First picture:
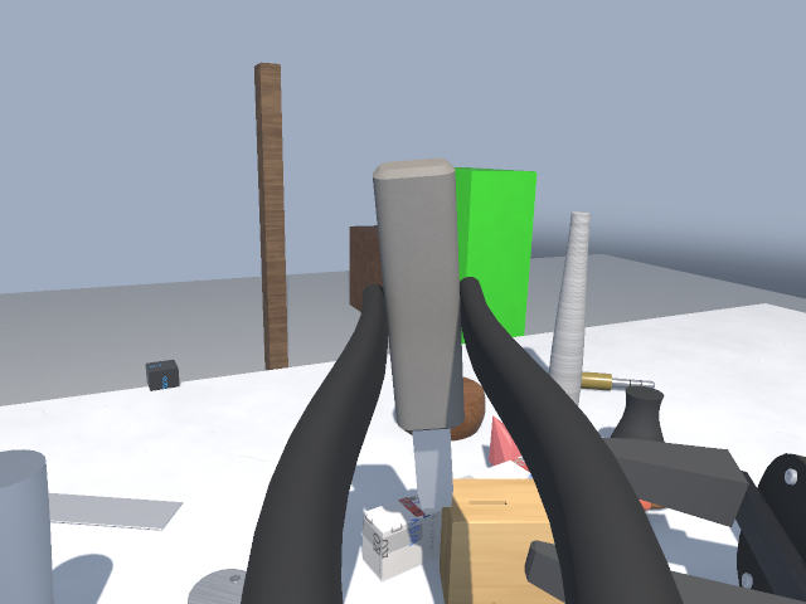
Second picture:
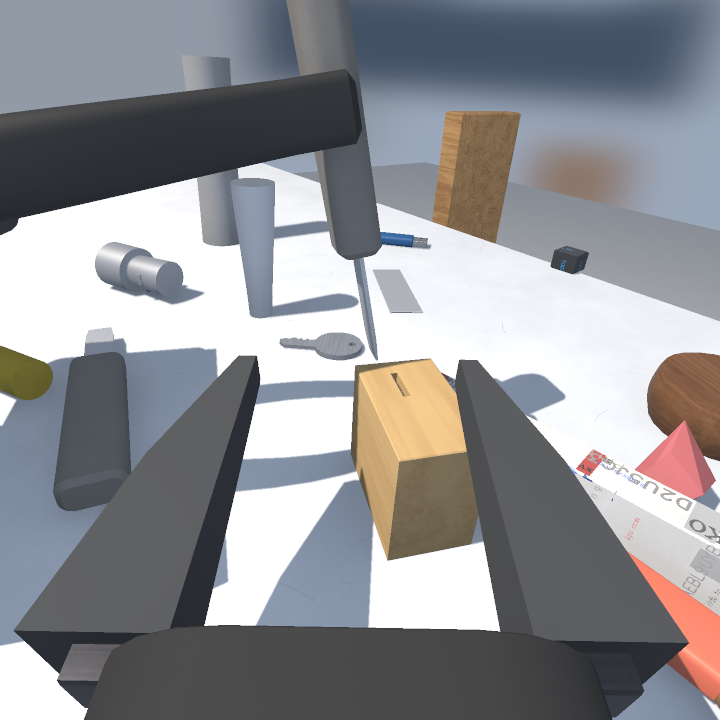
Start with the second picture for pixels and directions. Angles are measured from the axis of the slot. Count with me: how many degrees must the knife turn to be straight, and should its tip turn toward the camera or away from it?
2 degrees, away from the camera.
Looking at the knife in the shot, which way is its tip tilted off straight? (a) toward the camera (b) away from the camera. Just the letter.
a
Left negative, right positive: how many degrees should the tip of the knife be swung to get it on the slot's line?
-12°
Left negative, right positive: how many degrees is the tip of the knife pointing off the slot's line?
12°
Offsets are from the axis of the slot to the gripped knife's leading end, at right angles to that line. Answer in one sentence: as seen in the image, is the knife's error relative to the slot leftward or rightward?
Its error is leftward.
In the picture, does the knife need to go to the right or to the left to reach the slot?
It needs to go to the right.
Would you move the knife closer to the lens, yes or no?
Yes
